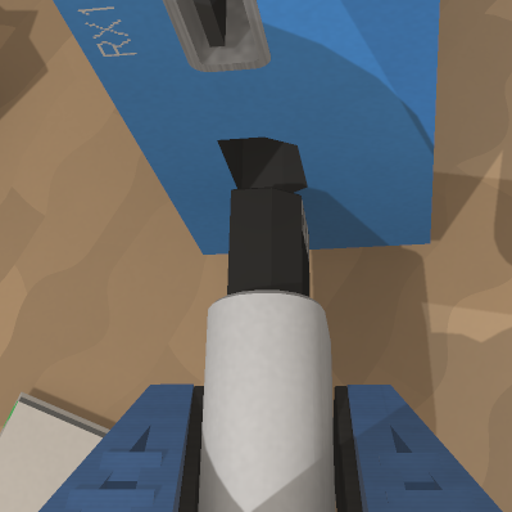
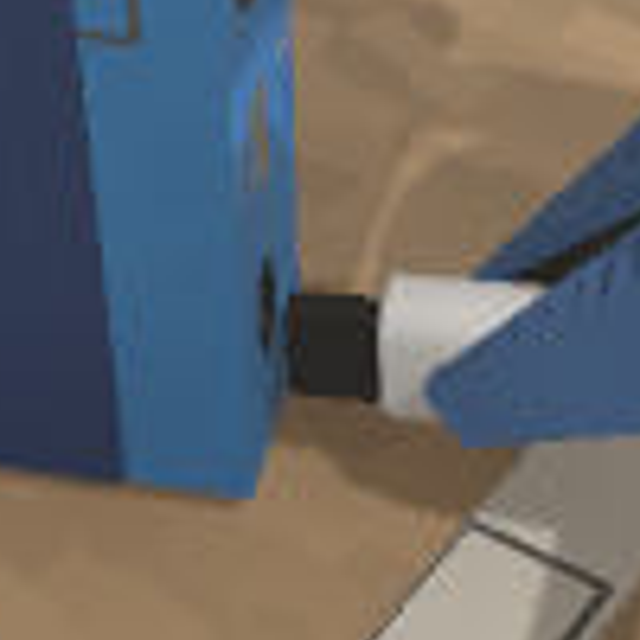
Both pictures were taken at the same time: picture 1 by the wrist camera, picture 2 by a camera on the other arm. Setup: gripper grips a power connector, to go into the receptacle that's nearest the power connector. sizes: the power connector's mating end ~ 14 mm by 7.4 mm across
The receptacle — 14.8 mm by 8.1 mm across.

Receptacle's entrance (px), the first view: [266, 169]
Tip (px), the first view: [272, 215]
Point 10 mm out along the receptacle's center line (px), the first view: [265, 255]
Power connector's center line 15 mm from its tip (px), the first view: [271, 344]
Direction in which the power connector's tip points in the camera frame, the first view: [0.01, -0.85, 0.52]
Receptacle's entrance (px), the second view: [266, 302]
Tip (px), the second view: [291, 336]
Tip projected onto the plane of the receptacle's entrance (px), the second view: [268, 332]
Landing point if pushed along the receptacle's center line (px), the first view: [273, 190]

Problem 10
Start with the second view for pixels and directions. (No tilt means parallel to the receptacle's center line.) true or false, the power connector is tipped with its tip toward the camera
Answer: false

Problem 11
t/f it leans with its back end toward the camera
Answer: true

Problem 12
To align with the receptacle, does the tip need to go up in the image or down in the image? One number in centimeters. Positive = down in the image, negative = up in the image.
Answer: -0.39

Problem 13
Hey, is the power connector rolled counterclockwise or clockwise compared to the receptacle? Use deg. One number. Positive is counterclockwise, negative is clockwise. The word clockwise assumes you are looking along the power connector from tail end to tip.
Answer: -1.3

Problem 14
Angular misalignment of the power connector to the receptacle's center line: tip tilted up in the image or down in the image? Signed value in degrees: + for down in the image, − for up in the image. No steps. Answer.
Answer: +2.1

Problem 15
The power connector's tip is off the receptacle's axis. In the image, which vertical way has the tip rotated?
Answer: Down

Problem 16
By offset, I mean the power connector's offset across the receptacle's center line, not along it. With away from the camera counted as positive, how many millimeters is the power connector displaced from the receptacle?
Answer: 3.7 mm
